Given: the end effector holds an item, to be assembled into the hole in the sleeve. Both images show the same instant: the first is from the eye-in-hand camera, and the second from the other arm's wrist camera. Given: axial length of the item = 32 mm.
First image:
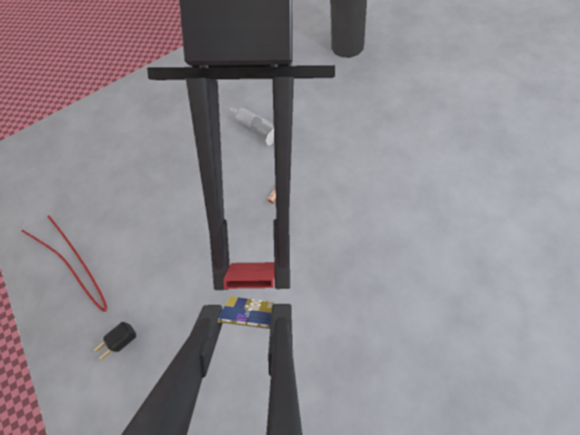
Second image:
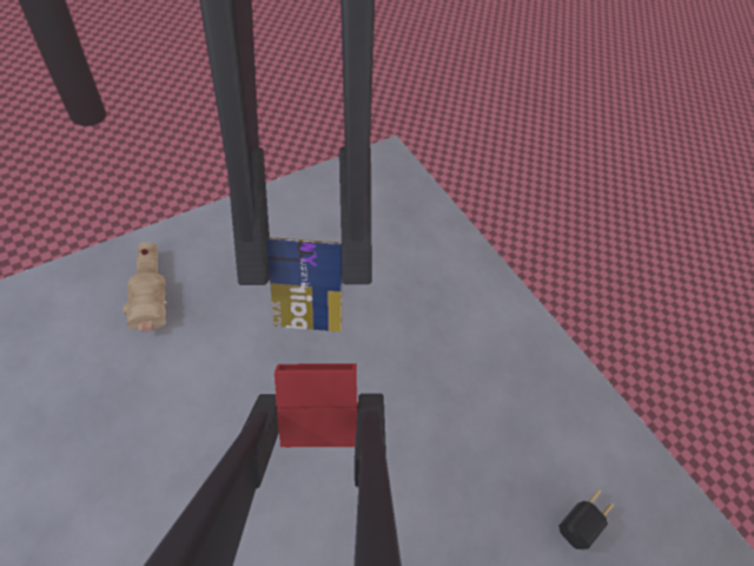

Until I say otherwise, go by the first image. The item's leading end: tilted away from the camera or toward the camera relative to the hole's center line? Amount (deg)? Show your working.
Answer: Leading end at [252, 300]
30 mm back along its center line: [244, 322]
If it were straight, that would be at [246, 326]
The difference has a component of 4.2 px toward the camera
At about 2.02 px/mm, that's 4.2 / 2.02 = 2.1 mm
Its back end leans asin(2.1 / 30) = 4° that way, so its leading end points away from the camera
=> 4° away

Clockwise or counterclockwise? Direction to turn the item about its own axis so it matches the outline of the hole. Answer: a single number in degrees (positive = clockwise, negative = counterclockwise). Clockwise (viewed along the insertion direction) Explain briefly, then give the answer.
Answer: Across its leading end, its midline runs from [229, 297] to [274, 303]
Matched to the hole, that would run from [229, 301] to [274, 300]
So it's rolled about 8° clockwise
=> -8

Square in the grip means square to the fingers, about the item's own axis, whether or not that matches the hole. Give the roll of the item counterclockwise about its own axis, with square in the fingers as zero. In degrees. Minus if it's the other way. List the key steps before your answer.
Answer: Across its leading end, its midline runs from [229, 297] to [274, 303]
Square in the fingers, that would run from [229, 301] to [274, 300]
So it's rolled about 8° clockwise
=> -8

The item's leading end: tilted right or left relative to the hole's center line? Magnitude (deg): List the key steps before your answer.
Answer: Leading end at [252, 300]
30 mm back along its center line: [244, 322]
If it were straight, that would be at [246, 326]
The difference has a component of 3.0 px left
At about 2.18 px/mm, that's 3.0 / 2.18 = 1.4 mm
Its back end leans asin(1.4 / 30) = 3° that way, so its leading end points right
=> 3° right

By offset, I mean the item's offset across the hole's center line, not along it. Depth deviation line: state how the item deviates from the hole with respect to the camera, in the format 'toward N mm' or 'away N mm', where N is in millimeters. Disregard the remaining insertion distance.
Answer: away 4.1 mm
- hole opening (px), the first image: [248, 283]
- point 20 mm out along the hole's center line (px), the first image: [245, 297]
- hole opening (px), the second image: [315, 367]
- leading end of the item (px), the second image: [307, 328]
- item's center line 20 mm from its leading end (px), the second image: [305, 275]
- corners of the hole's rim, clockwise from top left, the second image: [279, 364], [353, 364], [352, 369], [277, 370]
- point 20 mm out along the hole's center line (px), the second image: [313, 313]
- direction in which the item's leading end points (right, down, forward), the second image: [-0.02, 0.91, 0.42]
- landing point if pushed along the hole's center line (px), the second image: [309, 360]
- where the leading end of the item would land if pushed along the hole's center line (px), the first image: [253, 292]
